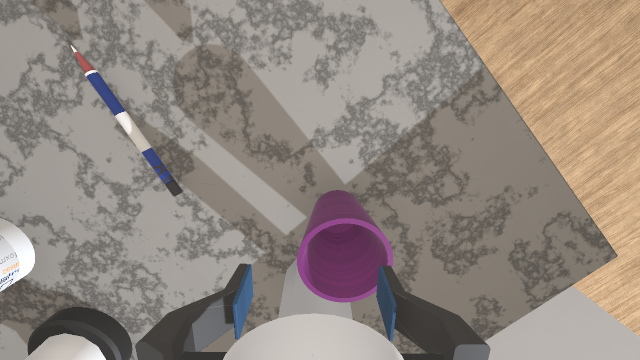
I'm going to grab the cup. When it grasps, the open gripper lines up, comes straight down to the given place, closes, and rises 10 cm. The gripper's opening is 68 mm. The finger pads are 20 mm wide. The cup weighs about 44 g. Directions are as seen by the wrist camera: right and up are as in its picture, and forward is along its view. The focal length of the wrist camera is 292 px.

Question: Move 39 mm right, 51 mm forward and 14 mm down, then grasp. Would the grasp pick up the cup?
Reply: No.
